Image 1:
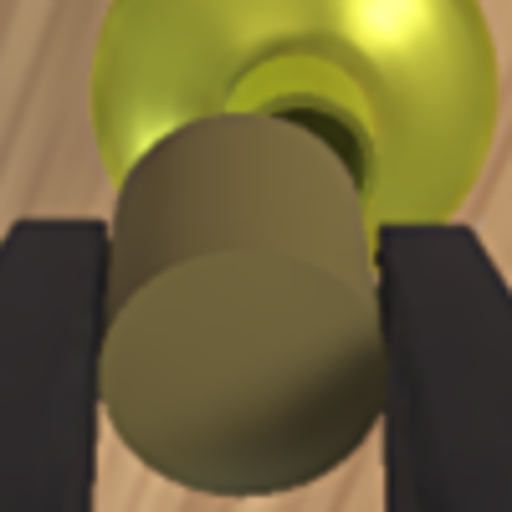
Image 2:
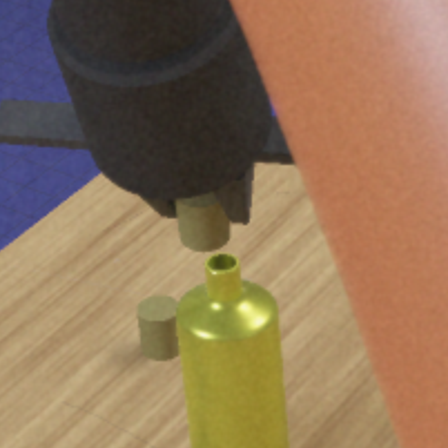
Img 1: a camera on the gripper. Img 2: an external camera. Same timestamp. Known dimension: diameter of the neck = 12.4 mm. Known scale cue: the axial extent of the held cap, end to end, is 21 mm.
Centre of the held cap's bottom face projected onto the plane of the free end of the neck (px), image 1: [238, 177]
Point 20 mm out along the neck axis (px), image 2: [217, 215]
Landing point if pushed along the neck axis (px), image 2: [208, 262]

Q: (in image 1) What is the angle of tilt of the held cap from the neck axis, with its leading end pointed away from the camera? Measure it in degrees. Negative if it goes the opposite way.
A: -8

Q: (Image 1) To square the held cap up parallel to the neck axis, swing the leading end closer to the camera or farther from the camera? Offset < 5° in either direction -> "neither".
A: Farther
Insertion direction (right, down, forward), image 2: [0.15, 0.88, 0.46]
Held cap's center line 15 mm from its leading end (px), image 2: [201, 203]
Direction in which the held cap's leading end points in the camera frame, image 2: [0.17, 0.80, 0.57]
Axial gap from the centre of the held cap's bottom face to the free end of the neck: 12 mm
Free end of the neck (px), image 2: [222, 262]
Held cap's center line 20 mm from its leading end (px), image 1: [244, 370]
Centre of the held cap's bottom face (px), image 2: [205, 235]
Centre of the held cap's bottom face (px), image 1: [237, 225]
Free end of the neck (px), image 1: [300, 170]

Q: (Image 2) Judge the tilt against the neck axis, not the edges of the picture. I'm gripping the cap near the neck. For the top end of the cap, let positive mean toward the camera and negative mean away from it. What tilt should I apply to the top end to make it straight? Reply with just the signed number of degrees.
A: -8
